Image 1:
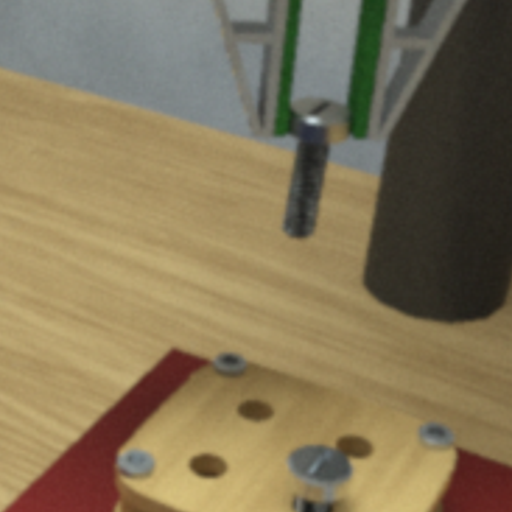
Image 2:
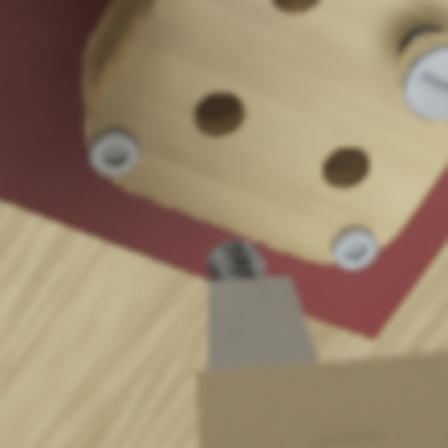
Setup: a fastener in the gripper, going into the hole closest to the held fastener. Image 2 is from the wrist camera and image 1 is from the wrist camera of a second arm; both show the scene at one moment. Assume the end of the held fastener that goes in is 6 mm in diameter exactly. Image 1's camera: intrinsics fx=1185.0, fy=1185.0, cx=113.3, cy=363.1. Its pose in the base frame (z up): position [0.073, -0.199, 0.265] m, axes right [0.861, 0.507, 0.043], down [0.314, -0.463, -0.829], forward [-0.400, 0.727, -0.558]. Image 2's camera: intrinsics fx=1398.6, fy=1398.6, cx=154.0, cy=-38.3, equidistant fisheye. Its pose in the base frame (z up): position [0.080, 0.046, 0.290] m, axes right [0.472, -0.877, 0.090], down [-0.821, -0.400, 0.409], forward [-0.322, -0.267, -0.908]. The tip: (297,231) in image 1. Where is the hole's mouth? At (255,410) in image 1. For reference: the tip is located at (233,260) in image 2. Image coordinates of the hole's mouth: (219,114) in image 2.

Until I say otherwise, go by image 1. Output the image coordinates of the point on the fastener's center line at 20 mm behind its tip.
(316,128)

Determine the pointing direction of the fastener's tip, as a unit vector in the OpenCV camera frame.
[-0.08, 0.83, 0.56]

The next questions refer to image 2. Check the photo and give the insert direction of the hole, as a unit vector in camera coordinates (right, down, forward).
[-0.09, -0.41, 0.91]

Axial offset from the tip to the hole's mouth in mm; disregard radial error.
37.8 mm

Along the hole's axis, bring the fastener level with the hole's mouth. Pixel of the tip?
(194,92)

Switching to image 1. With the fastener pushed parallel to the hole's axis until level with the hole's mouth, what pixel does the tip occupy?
(272,401)

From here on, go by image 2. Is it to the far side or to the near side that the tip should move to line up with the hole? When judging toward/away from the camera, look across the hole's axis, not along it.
far side
